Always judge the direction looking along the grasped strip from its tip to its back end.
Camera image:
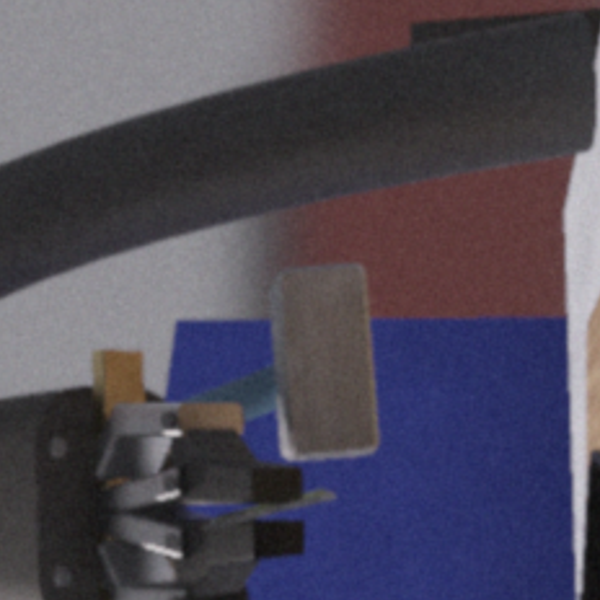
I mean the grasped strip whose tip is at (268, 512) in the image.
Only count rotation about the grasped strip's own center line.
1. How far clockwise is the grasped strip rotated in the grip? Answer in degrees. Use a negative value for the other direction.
-13
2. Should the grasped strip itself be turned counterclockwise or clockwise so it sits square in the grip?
clockwise
